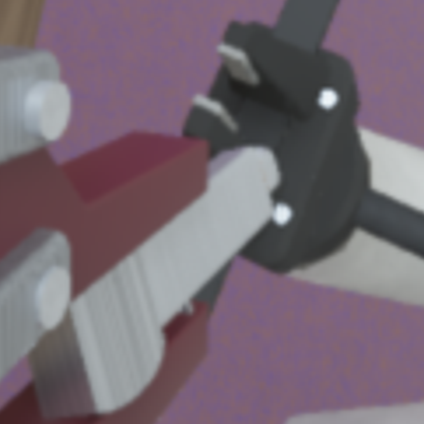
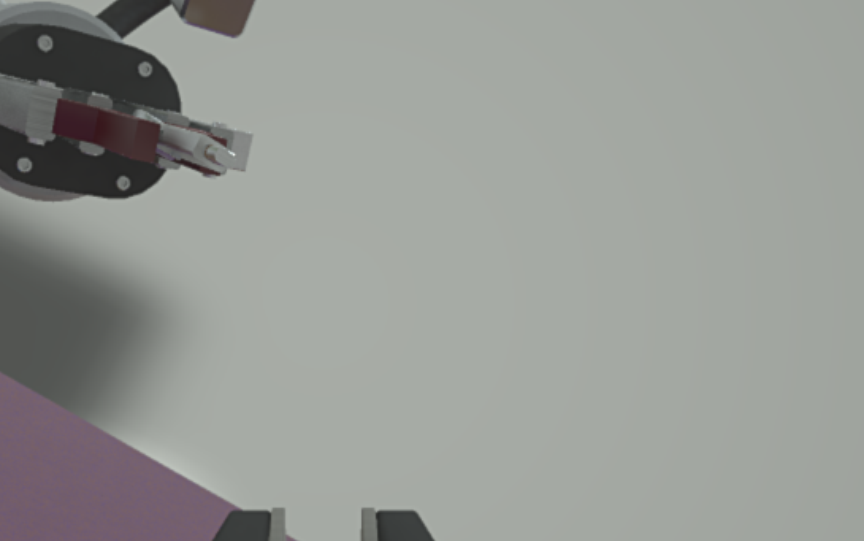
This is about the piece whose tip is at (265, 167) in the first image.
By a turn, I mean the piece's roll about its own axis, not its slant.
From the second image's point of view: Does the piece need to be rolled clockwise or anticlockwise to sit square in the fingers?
Anticlockwise

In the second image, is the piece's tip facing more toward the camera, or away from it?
Toward

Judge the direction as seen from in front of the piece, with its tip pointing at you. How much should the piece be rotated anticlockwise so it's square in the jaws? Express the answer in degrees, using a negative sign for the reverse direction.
18

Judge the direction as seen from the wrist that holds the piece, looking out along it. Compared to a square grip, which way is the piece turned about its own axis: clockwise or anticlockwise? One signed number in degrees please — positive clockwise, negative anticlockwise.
-18
